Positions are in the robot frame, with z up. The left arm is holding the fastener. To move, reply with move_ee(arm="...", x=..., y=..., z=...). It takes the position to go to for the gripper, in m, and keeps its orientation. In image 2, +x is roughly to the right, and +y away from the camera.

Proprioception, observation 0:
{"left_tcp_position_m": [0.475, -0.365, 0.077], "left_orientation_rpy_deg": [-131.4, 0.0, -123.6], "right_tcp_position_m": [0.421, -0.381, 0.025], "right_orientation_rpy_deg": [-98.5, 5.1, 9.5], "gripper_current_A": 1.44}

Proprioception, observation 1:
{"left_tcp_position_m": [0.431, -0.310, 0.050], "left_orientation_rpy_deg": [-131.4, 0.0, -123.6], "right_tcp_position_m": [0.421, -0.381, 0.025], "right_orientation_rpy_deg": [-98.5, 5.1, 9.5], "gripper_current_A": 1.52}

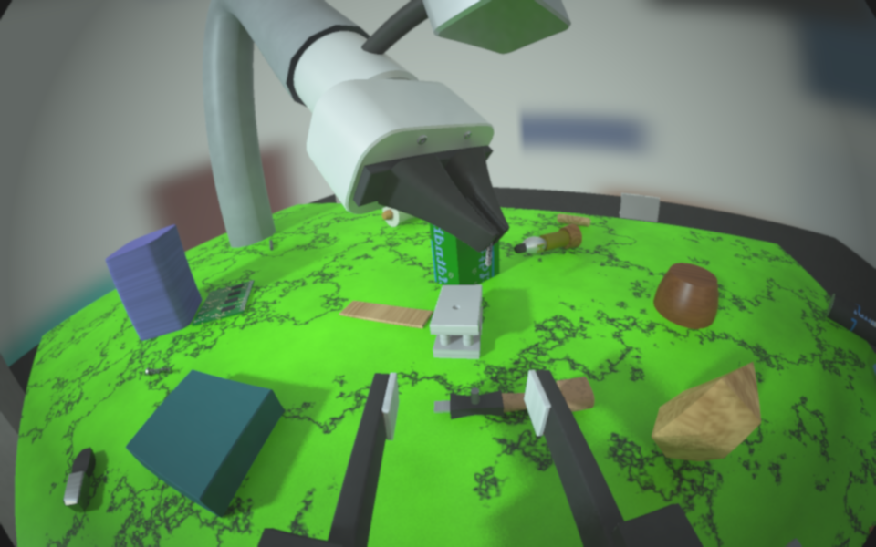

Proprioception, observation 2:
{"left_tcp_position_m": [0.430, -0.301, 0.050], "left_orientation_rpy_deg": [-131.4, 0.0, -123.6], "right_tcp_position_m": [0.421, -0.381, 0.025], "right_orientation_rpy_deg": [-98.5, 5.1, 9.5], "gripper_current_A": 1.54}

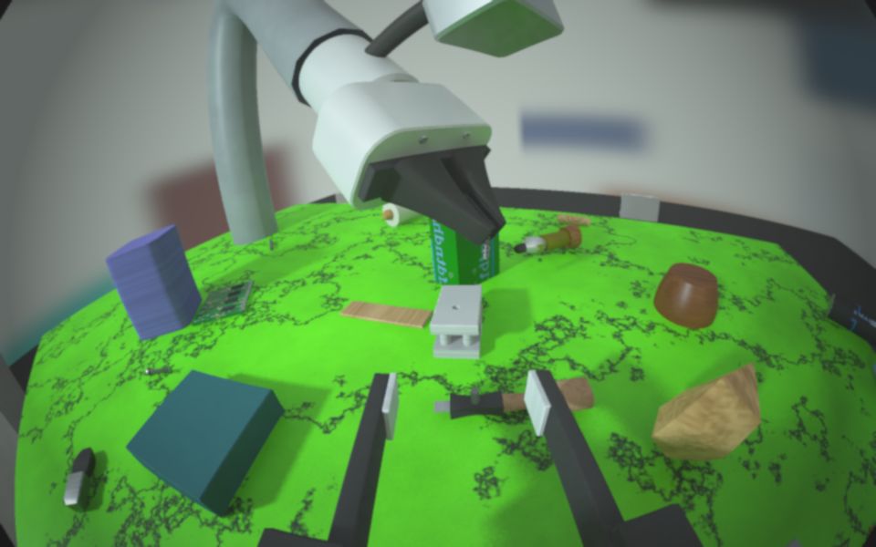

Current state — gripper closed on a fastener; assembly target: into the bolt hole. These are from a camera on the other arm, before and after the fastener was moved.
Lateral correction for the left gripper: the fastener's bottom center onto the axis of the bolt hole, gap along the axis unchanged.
move_ee(arm="left", x=0.416, y=-0.329, z=0.050)
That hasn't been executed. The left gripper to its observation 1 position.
move_ee(arm="left", x=0.431, y=-0.310, z=0.050)
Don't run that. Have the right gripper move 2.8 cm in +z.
move_ee(arm="right", x=0.421, y=-0.381, z=0.053)
